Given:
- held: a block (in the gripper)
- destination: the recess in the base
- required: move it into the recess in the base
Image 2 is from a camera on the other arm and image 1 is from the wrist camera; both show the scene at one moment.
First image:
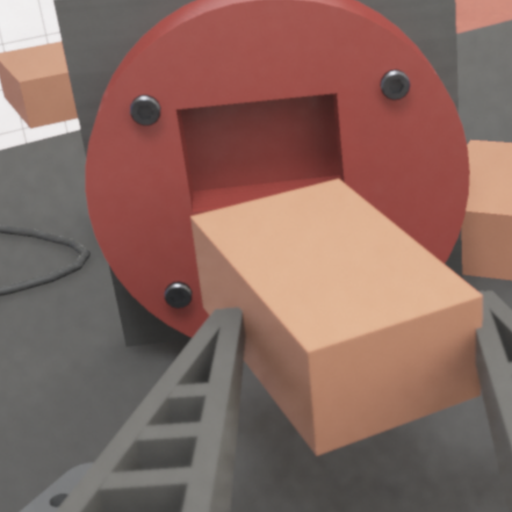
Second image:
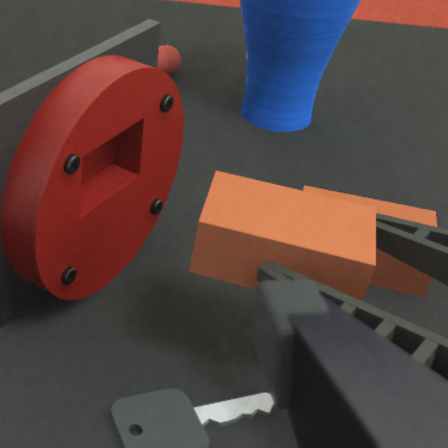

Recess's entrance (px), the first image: [263, 153]
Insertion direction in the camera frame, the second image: [-0.78, -0.35, 0.52]
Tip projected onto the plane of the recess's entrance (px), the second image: [111, 178]
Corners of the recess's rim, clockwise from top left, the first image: [175, 109], [337, 92], [345, 194], [192, 211]
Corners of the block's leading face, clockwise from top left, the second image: [215, 170], [206, 218], [188, 271], [198, 221]
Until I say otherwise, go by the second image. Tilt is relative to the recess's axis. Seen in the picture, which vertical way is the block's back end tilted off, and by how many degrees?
Up, 10°
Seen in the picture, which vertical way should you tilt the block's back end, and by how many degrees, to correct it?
Down, 10°
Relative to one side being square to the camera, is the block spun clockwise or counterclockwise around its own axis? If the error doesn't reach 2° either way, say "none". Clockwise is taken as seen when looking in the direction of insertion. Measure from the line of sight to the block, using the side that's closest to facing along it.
Counterclockwise
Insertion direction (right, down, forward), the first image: [-0.14, -0.48, 0.87]
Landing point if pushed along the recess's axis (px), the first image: [263, 172]
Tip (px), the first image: [271, 242]
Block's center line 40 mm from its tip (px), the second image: [338, 253]
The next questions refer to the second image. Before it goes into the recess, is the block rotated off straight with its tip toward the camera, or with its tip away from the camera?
It's rotated with its tip toward the camera.
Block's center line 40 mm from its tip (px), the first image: [374, 348]
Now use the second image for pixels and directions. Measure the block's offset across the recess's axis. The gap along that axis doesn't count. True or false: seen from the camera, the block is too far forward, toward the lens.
False
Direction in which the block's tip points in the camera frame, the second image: [-0.95, -0.23, 0.23]
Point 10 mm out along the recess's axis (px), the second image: [138, 178]
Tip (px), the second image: [202, 219]
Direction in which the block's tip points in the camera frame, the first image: [-0.48, -0.45, 0.76]
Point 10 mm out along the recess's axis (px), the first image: [265, 171]
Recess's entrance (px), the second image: [112, 167]
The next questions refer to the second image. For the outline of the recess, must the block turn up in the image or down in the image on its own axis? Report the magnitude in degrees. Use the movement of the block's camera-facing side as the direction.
Down, 1°
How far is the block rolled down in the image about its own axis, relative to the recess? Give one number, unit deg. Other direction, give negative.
-1
